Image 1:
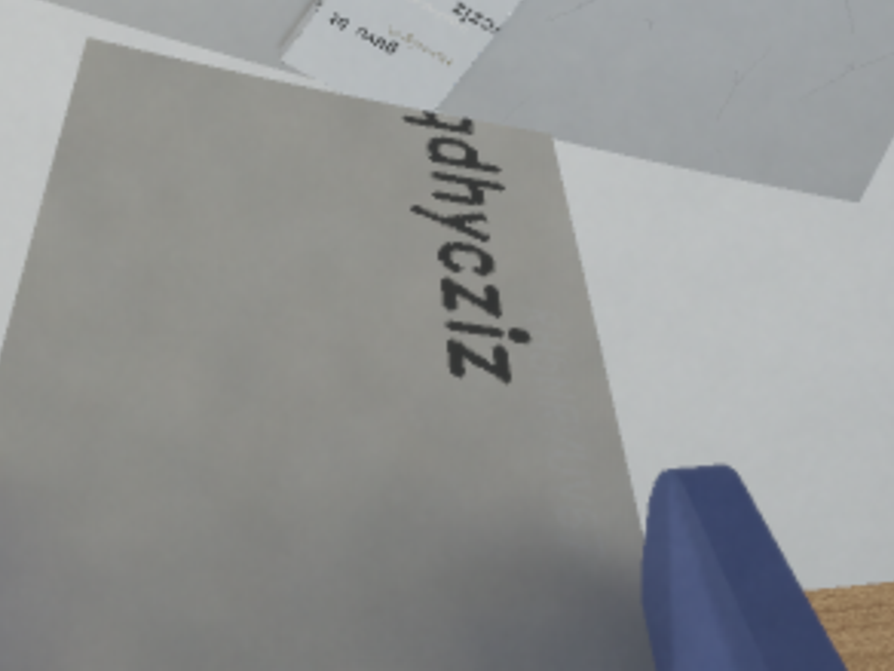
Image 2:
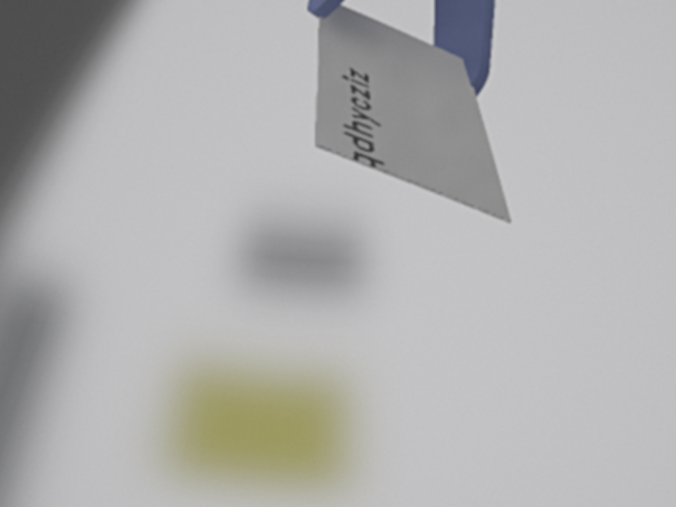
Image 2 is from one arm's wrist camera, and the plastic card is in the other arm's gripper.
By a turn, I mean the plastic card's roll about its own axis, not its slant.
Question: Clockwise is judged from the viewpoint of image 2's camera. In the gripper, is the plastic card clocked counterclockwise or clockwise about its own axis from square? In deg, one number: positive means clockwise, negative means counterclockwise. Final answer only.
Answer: -13.9

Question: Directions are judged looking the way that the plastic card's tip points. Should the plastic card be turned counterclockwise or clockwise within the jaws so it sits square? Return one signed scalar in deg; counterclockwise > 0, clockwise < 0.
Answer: +13.9

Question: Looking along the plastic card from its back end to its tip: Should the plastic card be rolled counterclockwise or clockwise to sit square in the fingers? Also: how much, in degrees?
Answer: counterclockwise, 13.9°

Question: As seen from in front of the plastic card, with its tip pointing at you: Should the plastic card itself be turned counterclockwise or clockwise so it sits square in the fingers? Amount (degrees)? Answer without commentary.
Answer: clockwise, 13.9°
